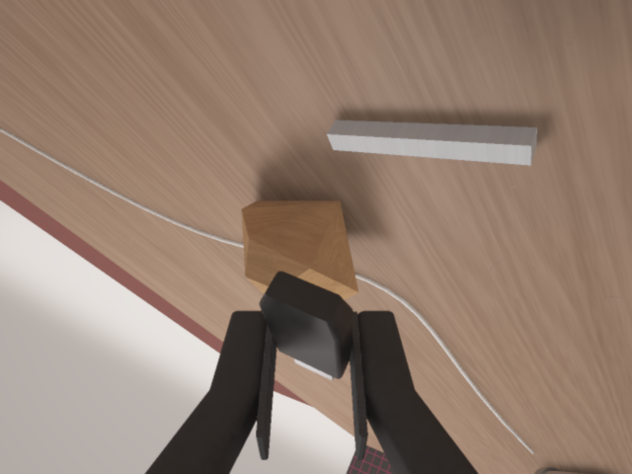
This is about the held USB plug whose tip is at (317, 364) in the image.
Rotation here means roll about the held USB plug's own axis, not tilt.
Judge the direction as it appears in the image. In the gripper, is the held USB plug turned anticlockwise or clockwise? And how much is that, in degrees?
26 degrees clockwise

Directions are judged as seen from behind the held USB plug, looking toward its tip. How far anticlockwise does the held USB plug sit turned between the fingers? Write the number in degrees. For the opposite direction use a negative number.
-26

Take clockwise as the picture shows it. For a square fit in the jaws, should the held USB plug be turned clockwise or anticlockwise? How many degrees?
26 degrees anticlockwise

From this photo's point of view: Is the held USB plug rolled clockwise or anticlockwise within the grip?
clockwise
